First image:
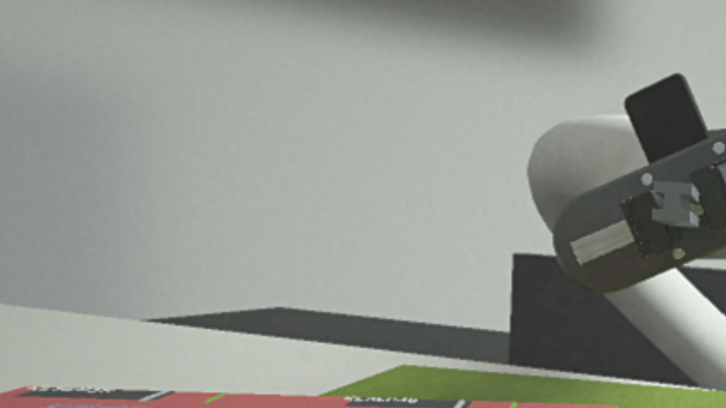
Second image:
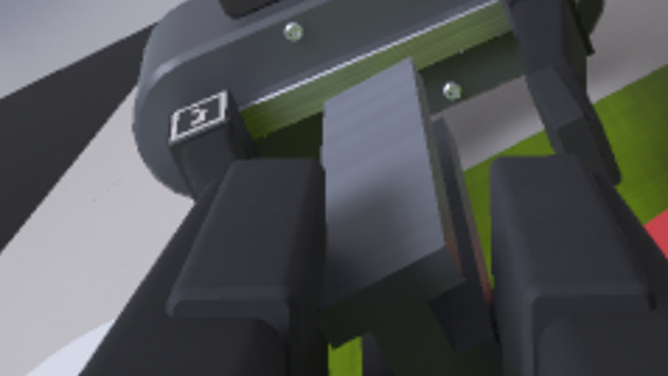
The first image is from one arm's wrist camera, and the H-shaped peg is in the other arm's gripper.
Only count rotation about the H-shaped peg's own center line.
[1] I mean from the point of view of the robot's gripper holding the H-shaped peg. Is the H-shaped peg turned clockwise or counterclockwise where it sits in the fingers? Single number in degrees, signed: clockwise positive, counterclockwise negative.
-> -26
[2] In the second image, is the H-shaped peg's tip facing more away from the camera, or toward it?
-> away
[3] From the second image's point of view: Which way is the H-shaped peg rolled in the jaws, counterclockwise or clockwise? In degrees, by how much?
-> counterclockwise, 26°
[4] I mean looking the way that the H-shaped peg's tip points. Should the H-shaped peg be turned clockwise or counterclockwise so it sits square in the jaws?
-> clockwise
